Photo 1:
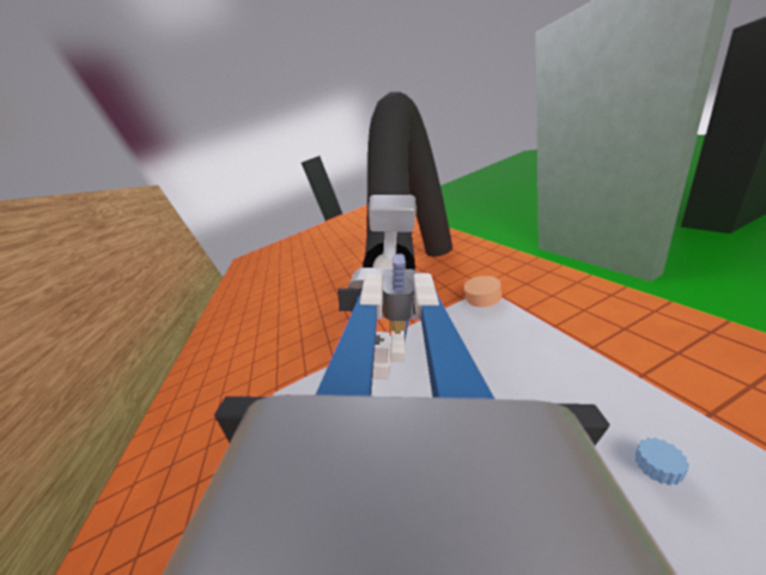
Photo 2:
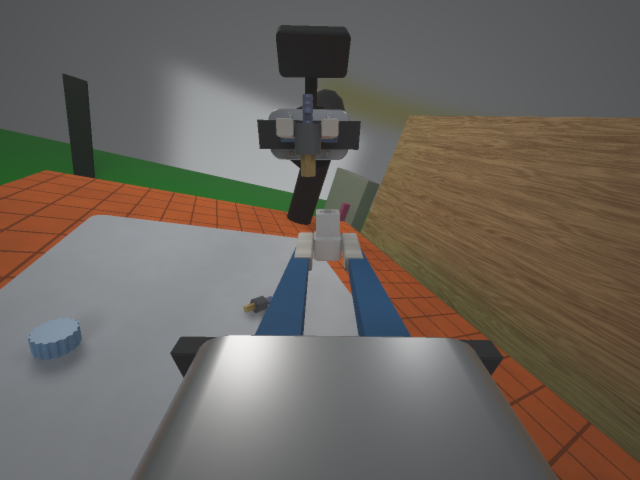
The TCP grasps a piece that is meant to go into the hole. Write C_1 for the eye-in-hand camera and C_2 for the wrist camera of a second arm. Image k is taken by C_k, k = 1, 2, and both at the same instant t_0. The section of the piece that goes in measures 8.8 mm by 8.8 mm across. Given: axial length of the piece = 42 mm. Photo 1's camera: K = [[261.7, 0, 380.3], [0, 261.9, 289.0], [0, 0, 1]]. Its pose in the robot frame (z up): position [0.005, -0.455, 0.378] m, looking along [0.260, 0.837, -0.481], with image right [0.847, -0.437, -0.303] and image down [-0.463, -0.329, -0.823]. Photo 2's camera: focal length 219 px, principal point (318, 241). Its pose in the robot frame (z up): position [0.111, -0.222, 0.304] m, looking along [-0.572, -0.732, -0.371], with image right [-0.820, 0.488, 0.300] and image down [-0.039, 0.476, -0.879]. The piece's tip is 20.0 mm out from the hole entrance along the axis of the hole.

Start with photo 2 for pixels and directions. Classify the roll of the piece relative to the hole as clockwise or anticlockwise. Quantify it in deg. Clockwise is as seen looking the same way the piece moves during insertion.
Hard to tell from this view: somewhere between 6.0° clockwise and 22.0° anticlockwise. I'd look again from closer, or from another side.
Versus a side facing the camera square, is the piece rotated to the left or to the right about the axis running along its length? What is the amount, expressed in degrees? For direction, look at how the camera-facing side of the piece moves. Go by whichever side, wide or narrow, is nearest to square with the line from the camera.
Hard to tell from this view: somewhere between 27.0° left and 7.0° right. A closer look or another angle would help.
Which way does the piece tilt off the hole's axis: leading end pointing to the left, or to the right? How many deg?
left, 0.5°
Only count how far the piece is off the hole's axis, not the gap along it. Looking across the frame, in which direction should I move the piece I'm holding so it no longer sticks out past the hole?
To the right.
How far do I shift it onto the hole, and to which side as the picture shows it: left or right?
12.1 mm to the right
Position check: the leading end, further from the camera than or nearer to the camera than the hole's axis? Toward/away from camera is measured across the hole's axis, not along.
further
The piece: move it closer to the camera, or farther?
Closer
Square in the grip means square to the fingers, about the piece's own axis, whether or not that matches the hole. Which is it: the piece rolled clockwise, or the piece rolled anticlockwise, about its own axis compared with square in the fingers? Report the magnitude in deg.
Unclear from this view: probably between 3.0° clockwise and 25.0° anticlockwise. I'd look again from closer, or from another side.
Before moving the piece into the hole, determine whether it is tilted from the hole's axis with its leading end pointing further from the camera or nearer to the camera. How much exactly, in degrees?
further, 2.5°
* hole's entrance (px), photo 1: (377, 339)
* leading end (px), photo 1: (396, 329)
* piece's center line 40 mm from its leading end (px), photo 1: (398, 263)
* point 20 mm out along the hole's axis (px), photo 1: (376, 315)
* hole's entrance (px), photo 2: (327, 211)
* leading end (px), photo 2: (308, 175)
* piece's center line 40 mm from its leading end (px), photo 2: (307, 101)
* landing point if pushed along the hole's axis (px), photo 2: (308, 207)
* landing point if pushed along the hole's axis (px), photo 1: (396, 354)
